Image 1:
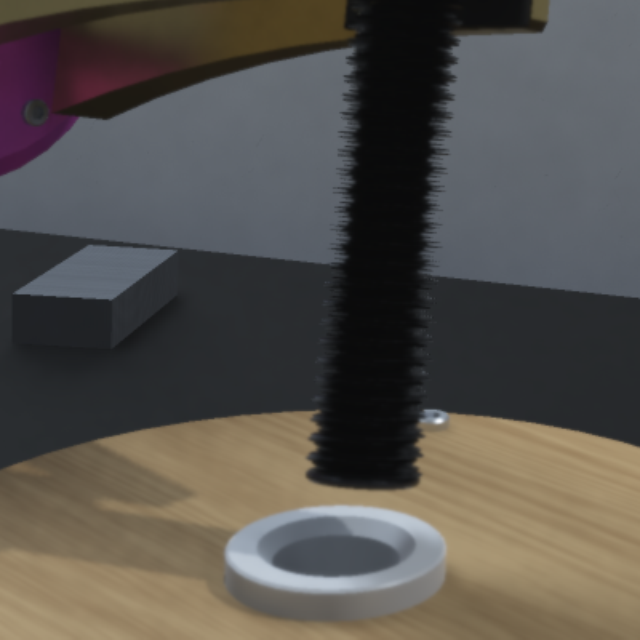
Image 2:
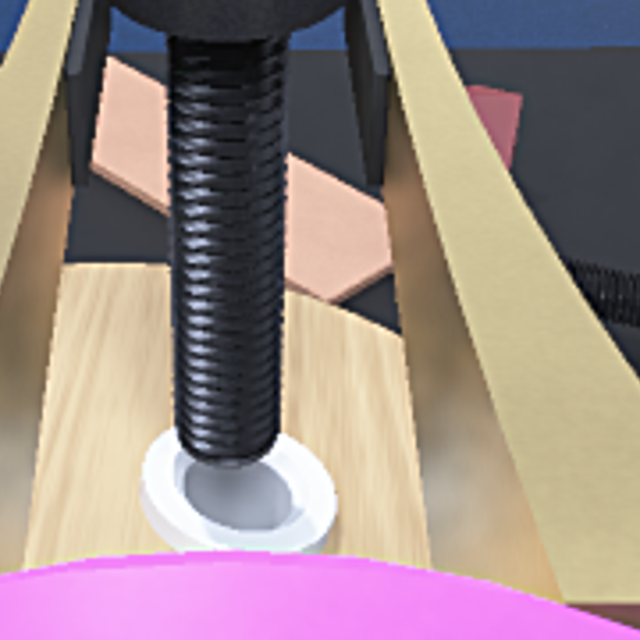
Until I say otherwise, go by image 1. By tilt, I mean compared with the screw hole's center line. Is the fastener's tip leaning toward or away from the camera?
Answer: It's leaning toward the camera.
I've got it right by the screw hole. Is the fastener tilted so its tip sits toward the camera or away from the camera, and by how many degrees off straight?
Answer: Tip toward the camera, 13°
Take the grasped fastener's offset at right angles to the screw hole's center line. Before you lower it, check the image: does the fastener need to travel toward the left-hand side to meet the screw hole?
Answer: Yes
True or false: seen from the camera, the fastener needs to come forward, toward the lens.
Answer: True
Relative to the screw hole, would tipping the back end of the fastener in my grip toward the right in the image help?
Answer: No
